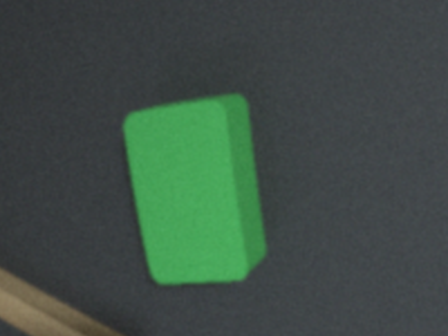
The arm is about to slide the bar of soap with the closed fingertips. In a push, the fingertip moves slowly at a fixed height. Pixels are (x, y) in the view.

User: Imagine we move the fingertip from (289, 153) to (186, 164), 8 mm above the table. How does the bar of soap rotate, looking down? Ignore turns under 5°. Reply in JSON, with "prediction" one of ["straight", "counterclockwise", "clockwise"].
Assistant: {"prediction": "counterclockwise"}
